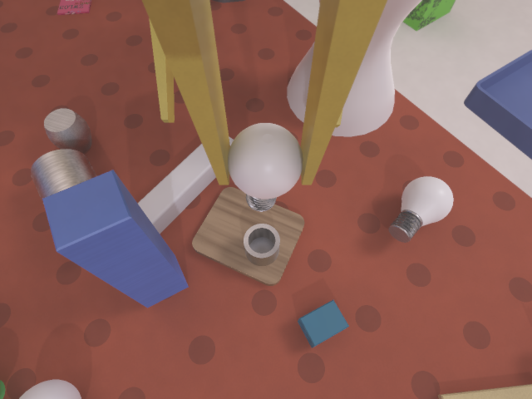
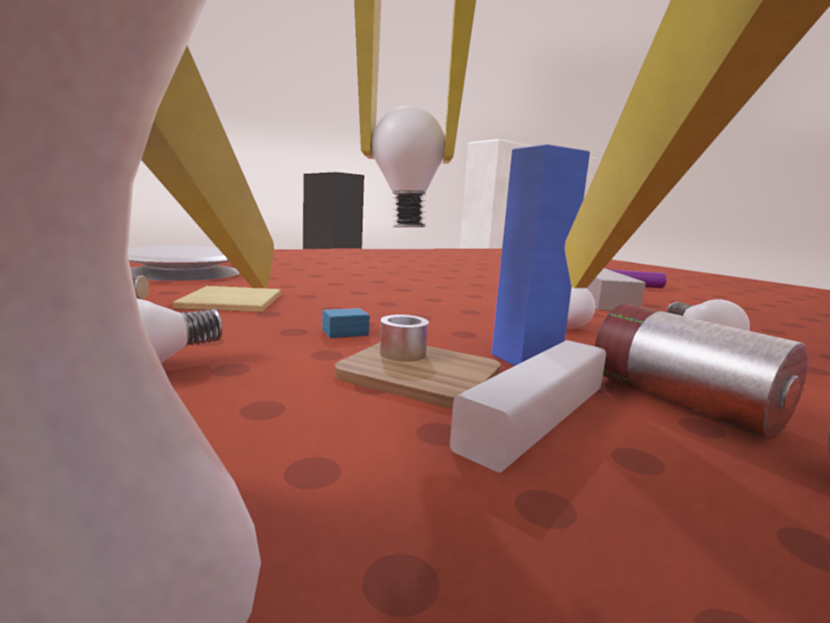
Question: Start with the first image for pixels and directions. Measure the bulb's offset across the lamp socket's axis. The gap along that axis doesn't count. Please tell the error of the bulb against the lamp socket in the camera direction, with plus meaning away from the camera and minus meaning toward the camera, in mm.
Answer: +4.8 mm
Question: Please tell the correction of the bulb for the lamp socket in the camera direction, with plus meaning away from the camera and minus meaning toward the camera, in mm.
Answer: -4.8 mm
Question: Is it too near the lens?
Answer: No
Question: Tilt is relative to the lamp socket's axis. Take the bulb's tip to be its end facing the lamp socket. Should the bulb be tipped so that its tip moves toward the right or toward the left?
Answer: Its tip should move toward the right.
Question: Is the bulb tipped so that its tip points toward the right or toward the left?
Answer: Its tip points toward the left.
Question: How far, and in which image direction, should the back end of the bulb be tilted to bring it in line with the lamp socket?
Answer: 4° to the left
